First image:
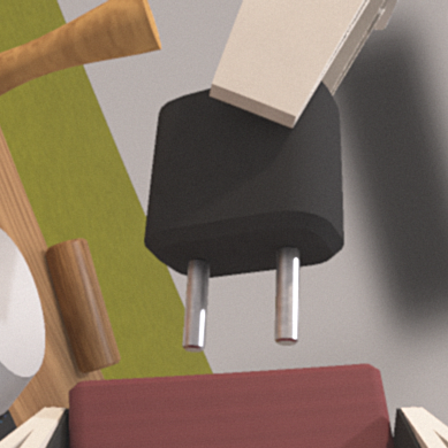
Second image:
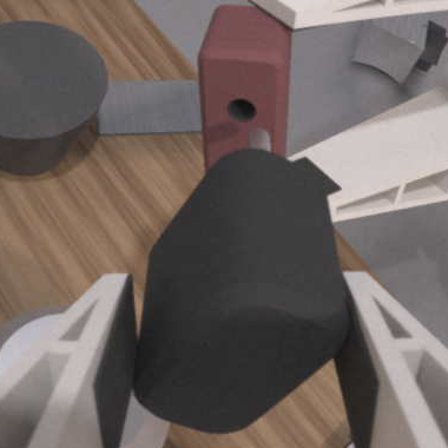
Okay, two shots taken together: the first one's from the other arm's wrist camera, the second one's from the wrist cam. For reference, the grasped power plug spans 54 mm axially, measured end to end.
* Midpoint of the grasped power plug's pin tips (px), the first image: (238, 346)
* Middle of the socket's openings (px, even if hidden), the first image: (243, 385)
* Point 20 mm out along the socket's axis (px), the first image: (231, 287)
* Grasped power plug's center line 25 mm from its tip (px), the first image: (243, 224)
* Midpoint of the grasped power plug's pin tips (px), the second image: (234, 167)
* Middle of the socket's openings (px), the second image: (241, 143)
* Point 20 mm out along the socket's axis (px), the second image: (227, 210)
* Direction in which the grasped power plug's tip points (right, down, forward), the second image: [-0.01, -0.62, 0.78]
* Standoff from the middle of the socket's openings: 7.8 mm
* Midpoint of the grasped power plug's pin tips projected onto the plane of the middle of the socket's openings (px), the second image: (239, 143)
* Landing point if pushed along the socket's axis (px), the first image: (243, 386)
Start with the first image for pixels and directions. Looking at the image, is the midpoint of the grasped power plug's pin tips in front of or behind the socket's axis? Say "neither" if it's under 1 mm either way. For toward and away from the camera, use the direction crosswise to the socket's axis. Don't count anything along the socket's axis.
neither
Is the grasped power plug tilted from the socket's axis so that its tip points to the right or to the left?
Left
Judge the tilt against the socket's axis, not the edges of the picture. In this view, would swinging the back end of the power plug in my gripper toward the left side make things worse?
No
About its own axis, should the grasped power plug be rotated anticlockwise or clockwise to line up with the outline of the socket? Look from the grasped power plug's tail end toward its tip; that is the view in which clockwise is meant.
Anticlockwise
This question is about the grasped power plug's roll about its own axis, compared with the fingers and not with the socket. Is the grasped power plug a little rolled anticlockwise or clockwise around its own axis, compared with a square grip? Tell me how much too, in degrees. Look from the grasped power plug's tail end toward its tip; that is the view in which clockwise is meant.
32 degrees clockwise
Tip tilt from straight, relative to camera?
8° away from the camera.
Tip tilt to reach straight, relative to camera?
8° toward the camera.
